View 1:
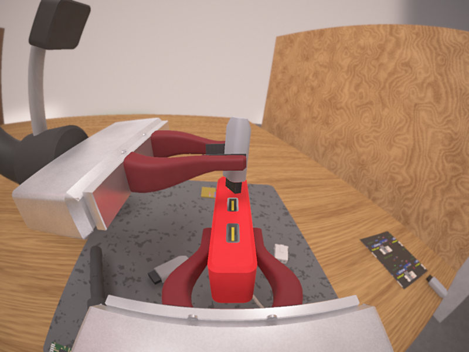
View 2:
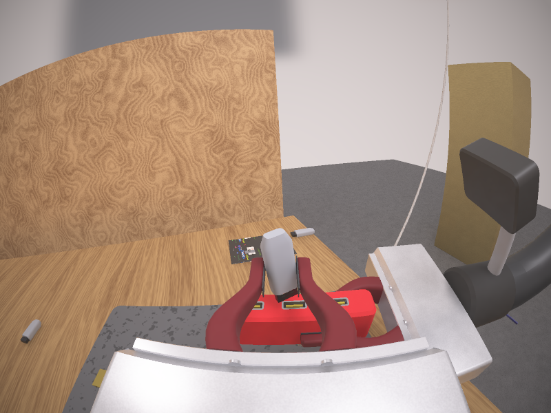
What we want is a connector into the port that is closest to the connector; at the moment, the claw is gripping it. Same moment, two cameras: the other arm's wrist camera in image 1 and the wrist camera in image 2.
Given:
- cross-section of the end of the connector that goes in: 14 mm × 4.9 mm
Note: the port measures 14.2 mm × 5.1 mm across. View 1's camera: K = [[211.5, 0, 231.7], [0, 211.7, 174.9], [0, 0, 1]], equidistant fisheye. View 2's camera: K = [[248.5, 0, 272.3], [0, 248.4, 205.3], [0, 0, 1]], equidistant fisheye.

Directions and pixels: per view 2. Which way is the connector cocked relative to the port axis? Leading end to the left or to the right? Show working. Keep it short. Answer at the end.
Leading end at (286, 296)
30 mm back along its center line: (279, 258)
If it were straight, that would be at (285, 260)
The difference has a component of 6.7 px to the left
At about 1.79 px/mm, that's 6.7 / 1.79 = 3.7 mm
Its rear end leans asin(3.7 / 30) = 7° that way, so its leading end points to the right
Answer: Right

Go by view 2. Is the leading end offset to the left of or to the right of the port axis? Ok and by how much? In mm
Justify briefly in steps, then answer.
Leading end at (286, 296), port at (294, 304)
Gap along the axis ≈ 8.5 mm
Pushed straight in, it lands at (286, 305)
Its miss has a component of 7.4 px to the left
Scale that way ≈ 1.53 px/mm
Offset = 7.4 / 1.53 = 4.8 mm
Answer: Left, 4.8 mm

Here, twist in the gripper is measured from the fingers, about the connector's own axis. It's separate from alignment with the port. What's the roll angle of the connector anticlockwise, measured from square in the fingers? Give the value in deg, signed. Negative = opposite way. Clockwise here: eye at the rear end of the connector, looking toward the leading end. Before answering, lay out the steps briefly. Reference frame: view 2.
Across its leading end, its midline runs from (276, 301) to (296, 292)
Square in the fingers, that would run from (275, 297) to (297, 295)
So it's rolled about 27° anticlockwise
Answer: 27

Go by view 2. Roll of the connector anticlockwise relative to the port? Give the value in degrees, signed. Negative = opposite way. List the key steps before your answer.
Across its leading end, its midline runs from (276, 301) to (296, 292)
Matched to the port, that would run from (275, 297) to (297, 295)
So it's rolled about 27° anticlockwise
Answer: 27

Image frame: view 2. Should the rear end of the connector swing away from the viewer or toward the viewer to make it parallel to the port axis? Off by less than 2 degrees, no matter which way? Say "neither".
Toward

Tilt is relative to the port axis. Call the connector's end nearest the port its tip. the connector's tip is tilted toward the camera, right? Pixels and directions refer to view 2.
yes
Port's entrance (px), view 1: (232, 204)
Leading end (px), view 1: (232, 189)
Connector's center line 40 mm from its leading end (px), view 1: (238, 128)
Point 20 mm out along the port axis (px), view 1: (232, 177)
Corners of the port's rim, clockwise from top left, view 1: (229, 198), (236, 198), (236, 210), (228, 210)
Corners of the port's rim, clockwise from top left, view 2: (283, 302), (304, 301), (305, 307), (283, 308)
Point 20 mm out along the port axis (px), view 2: (294, 283)
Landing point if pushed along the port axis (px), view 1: (232, 200)

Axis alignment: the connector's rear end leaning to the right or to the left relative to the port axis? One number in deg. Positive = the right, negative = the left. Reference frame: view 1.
5

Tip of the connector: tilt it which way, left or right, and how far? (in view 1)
5° to the right
